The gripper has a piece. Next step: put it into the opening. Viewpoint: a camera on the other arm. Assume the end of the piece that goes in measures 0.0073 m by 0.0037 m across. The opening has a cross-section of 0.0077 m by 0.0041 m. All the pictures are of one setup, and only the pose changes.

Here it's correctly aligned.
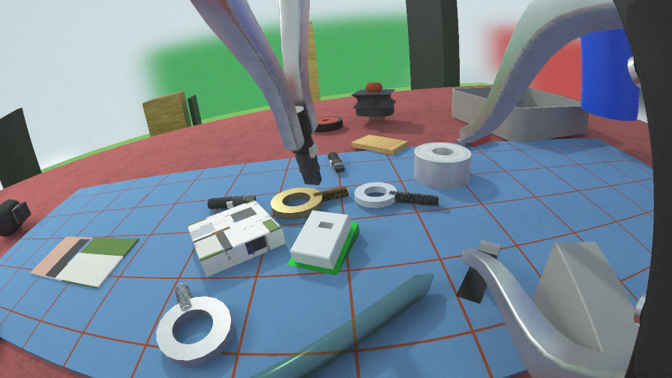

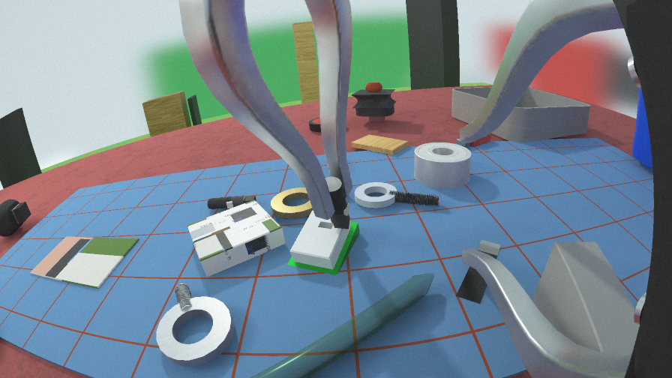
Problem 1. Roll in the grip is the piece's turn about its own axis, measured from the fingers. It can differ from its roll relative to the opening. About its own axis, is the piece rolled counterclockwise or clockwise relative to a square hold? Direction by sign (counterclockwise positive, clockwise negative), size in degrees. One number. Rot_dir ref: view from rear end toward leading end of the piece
19
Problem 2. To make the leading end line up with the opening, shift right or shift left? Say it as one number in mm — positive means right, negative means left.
-8.0
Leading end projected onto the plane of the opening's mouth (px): (342, 226)

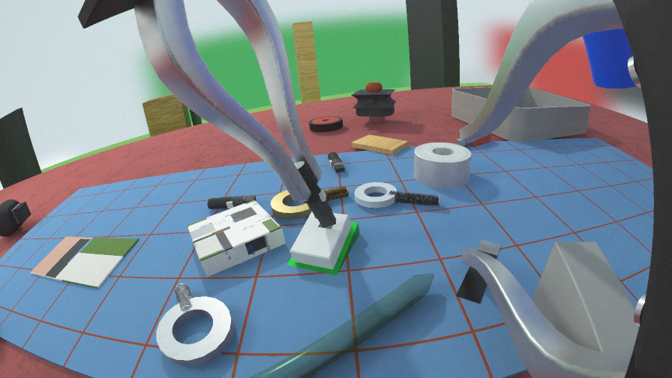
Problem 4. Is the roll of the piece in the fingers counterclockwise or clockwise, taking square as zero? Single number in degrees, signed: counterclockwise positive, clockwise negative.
19
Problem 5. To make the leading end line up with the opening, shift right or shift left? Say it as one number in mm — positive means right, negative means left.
-2.1
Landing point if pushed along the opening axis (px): (330, 226)

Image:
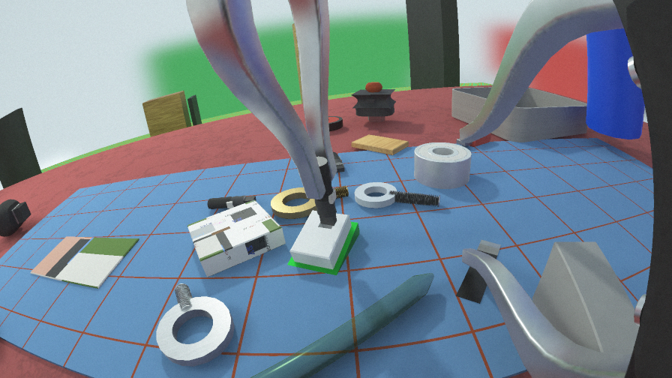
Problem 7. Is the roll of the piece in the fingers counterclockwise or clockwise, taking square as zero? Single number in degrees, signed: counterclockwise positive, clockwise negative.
0
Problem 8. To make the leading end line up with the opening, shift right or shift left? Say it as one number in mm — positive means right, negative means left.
-1.9
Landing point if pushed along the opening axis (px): (331, 230)

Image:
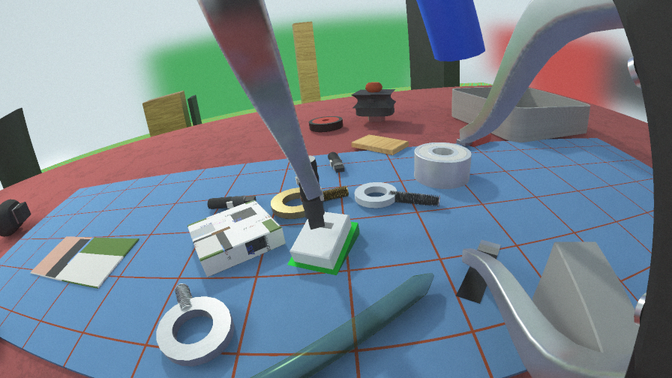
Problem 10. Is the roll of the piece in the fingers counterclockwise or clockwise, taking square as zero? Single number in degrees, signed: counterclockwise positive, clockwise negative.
-1
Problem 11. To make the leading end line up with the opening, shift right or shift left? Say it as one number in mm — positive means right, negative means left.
4.4
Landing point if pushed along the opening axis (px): (320, 235)

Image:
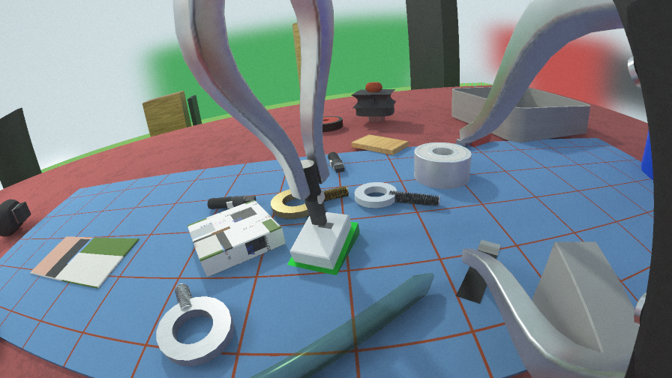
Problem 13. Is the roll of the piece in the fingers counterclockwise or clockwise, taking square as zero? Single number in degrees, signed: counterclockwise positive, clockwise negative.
19
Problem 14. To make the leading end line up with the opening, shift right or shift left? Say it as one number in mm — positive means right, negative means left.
2.8
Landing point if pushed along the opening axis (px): (319, 223)
